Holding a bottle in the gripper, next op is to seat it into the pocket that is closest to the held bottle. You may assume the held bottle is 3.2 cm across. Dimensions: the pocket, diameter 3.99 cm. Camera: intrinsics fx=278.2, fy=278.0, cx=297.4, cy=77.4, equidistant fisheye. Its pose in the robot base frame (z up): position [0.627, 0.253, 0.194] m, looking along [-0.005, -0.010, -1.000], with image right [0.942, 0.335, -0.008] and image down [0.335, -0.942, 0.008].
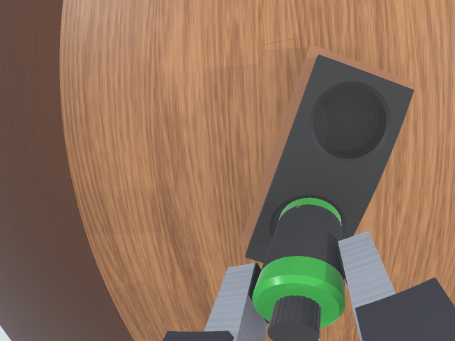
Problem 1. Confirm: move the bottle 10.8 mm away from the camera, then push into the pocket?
Not yet. Swing the bottle's tail end 6 degrees right, pivoting on its leading end. Then make that move, and push it straight in.
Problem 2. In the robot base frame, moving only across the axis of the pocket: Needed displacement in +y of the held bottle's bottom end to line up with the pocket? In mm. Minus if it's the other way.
-10.5
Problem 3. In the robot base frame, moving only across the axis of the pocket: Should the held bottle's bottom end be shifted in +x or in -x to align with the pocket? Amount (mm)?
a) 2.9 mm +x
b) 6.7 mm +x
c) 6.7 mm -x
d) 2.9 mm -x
a
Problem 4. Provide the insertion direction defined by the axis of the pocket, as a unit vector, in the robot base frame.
[0.00, 0.00, -1.00]
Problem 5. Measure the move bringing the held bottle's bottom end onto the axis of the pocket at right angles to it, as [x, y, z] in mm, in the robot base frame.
[2.9, -10.5, 0.0]
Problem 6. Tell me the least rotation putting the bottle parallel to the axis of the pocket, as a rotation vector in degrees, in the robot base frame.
[-4, 5, 0]
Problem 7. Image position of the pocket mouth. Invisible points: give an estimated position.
[308, 228]
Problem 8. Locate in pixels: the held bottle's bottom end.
[310, 222]
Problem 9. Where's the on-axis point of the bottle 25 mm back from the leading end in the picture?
[306, 250]
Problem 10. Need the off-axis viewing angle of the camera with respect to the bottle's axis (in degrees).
32 degrees
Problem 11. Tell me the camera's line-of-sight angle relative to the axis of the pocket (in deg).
32 degrees
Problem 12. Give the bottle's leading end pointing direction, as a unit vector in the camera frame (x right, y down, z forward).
[0.11, -0.04, 0.99]
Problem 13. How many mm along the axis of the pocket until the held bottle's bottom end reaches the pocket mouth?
11.5 mm
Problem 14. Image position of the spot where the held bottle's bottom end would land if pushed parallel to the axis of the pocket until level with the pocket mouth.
[309, 212]
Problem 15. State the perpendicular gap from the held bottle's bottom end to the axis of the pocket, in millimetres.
10.9 mm
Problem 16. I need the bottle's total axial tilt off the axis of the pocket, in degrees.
6 degrees
